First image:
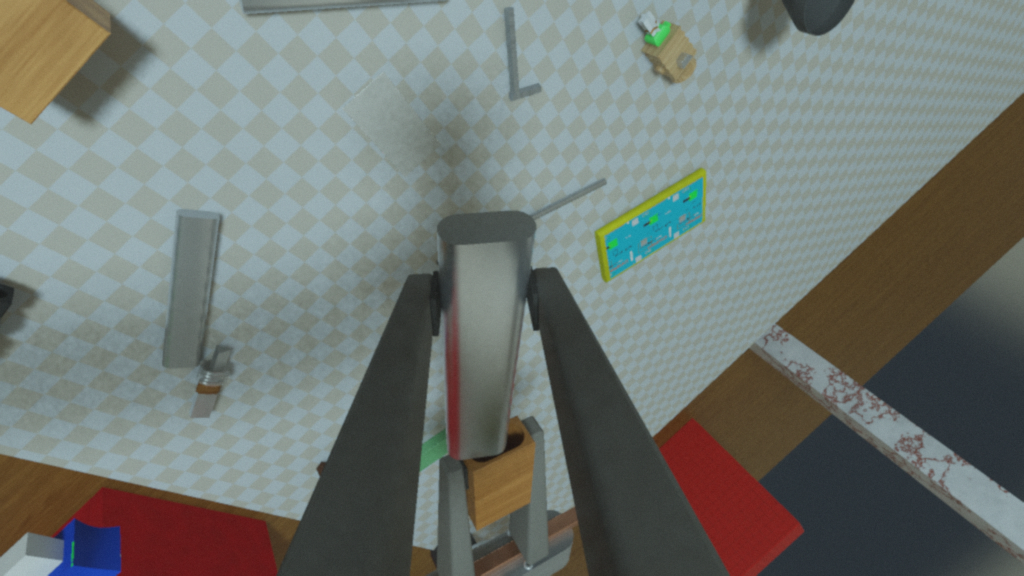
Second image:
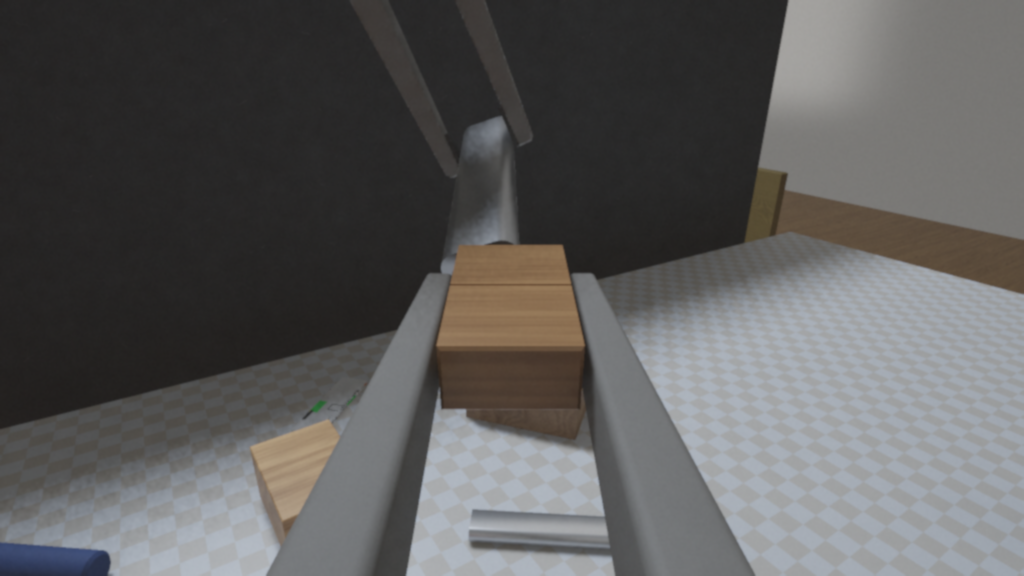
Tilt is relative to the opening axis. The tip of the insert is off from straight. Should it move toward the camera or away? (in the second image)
toward
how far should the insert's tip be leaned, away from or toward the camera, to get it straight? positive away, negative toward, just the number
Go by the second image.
-7.2°
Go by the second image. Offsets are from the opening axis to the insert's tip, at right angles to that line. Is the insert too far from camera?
Yes
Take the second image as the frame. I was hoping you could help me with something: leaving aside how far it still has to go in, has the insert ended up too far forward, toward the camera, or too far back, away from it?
back
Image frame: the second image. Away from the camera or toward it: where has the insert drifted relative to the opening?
Away from it
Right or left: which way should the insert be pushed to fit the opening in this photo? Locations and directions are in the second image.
It should be pushed to the right.
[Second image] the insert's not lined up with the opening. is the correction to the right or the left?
to the right
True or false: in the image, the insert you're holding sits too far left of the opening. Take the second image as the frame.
True
